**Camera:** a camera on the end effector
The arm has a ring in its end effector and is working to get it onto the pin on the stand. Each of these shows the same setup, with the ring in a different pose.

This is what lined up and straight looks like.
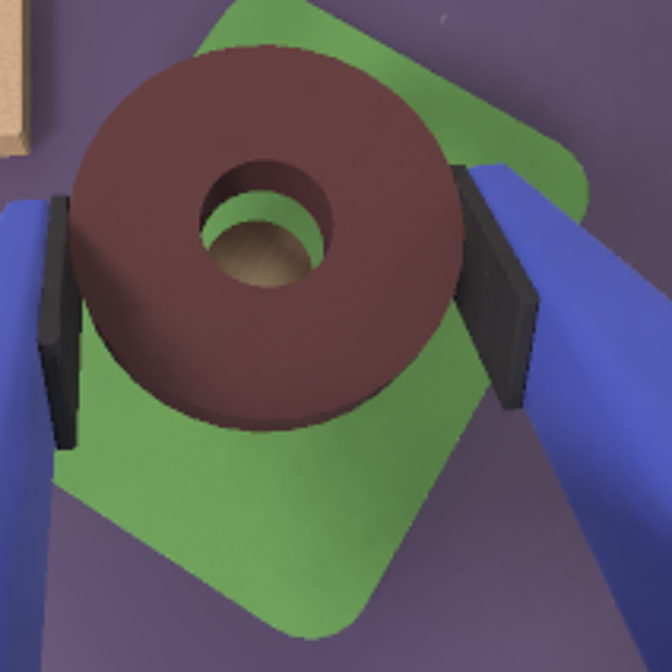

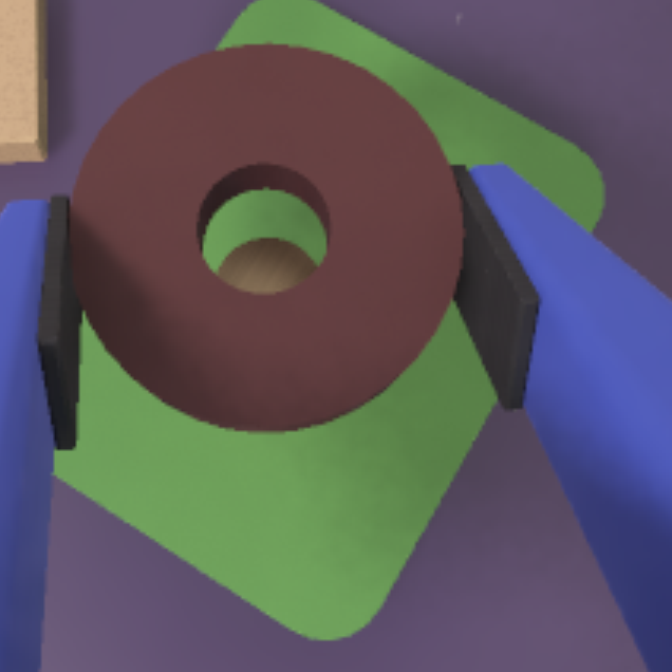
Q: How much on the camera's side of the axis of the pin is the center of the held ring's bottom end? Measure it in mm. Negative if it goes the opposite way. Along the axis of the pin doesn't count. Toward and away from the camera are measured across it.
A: -2.0
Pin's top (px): x=268, y=289
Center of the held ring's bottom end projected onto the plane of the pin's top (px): x=261, y=274

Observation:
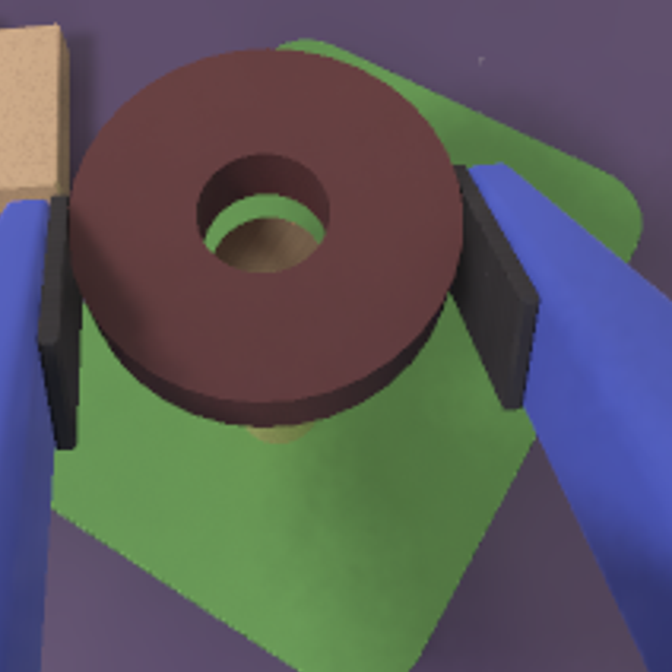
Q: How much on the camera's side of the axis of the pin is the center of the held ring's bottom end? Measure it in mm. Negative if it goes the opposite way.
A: 0.0
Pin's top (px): x=267, y=268
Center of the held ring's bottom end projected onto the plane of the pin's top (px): x=267, y=268

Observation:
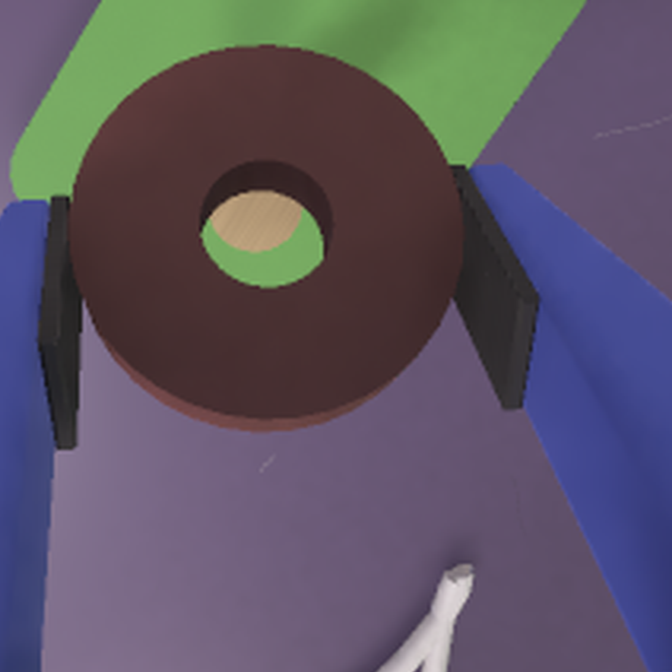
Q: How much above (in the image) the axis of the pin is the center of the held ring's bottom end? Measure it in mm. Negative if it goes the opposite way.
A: 1.6
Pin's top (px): x=255, y=206
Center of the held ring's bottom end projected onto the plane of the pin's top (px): x=254, y=195

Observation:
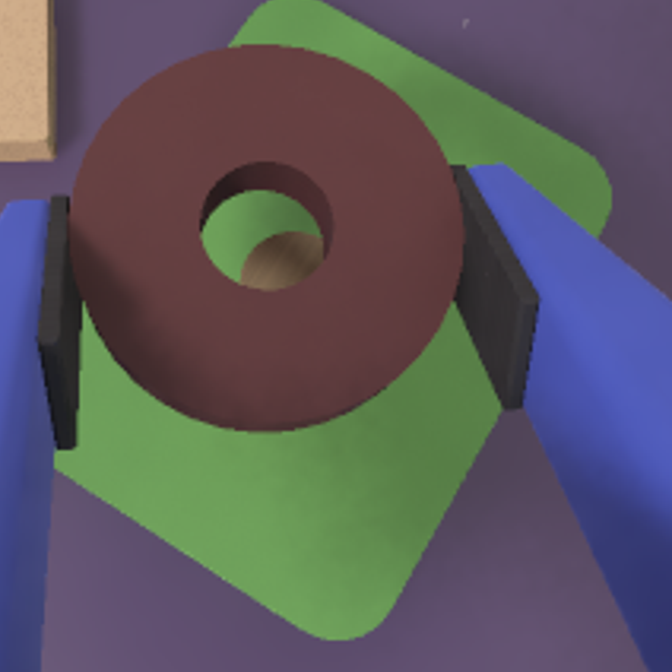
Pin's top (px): x=294, y=283
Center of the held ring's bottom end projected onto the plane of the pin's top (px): x=256, y=275

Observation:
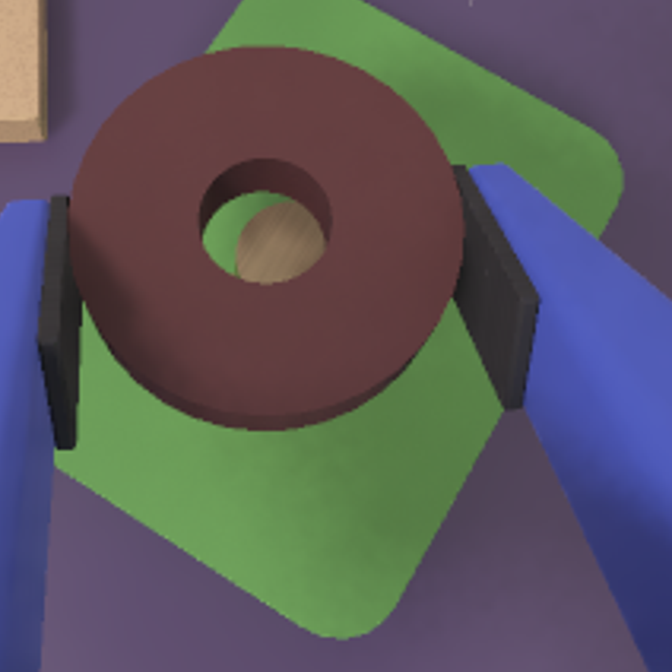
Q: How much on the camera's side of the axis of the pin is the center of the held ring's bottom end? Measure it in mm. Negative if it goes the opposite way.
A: 1.3
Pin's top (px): x=293, y=255
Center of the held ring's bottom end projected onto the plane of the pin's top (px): x=261, y=258

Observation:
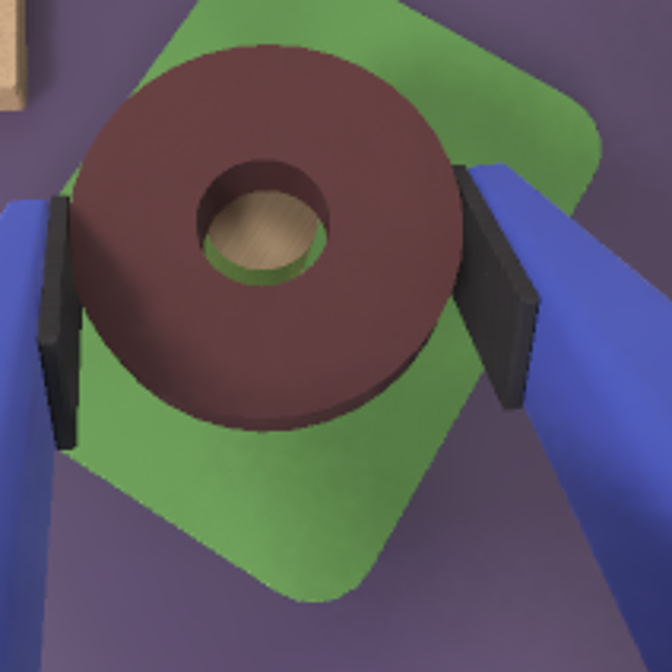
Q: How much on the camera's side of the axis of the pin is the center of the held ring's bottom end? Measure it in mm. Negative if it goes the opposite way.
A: 5.3
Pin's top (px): x=261, y=214
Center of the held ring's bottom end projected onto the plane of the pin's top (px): x=264, y=254

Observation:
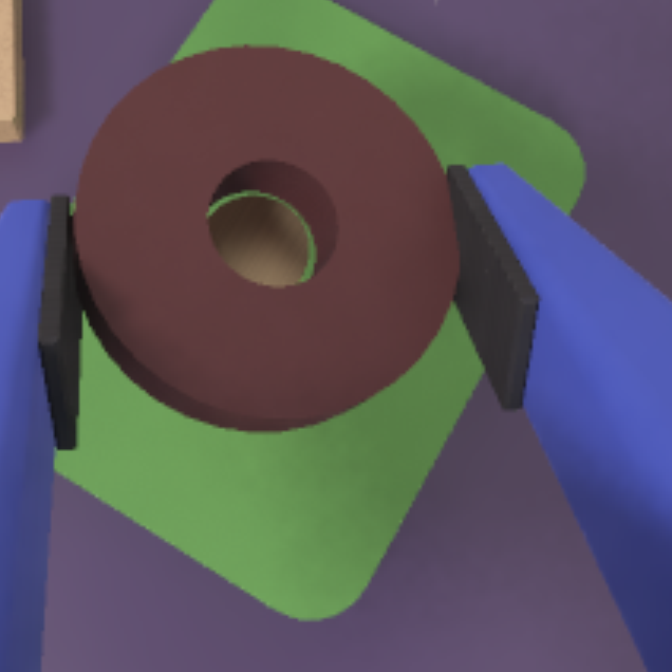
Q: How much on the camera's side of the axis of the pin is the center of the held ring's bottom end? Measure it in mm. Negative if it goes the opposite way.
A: 3.0
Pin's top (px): x=253, y=247
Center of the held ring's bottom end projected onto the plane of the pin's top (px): x=251, y=269
